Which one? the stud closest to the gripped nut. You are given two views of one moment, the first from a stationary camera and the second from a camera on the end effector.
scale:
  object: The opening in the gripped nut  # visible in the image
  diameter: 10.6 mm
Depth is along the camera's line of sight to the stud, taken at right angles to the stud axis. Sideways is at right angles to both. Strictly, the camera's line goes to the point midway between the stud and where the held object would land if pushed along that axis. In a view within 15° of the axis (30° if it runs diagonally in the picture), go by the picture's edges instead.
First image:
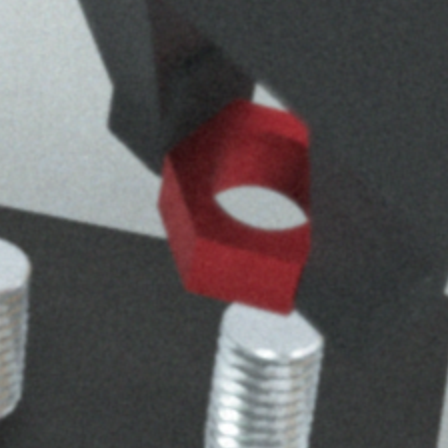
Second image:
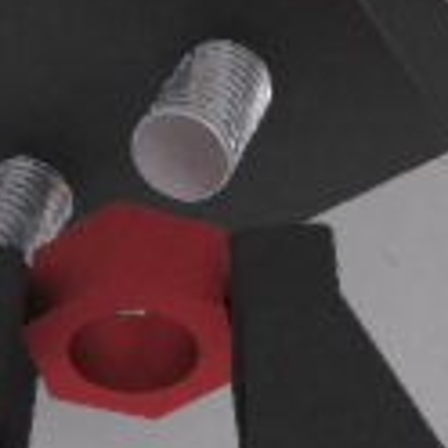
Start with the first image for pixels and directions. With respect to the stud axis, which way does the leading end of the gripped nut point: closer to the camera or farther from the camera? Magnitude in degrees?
Farther, 20°

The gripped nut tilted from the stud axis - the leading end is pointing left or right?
Left

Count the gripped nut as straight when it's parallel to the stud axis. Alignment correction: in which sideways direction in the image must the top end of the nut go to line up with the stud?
Left

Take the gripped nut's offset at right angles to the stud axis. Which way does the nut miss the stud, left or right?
left

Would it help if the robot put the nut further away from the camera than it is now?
Yes
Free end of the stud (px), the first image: [273, 323]
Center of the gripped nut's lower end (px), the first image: [254, 234]
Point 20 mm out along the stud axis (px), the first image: [301, 146]
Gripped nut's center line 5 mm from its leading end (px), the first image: [262, 202]
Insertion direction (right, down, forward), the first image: [-0.08, 0.87, 0.49]
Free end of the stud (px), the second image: [180, 157]
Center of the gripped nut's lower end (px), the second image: [138, 273]
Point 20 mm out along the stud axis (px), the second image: [102, 283]
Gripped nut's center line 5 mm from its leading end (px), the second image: [136, 319]
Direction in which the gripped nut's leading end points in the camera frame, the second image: [-0.05, -0.66, 0.75]
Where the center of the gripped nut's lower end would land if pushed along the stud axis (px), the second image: [181, 199]
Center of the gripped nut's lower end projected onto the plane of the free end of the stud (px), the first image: [239, 340]
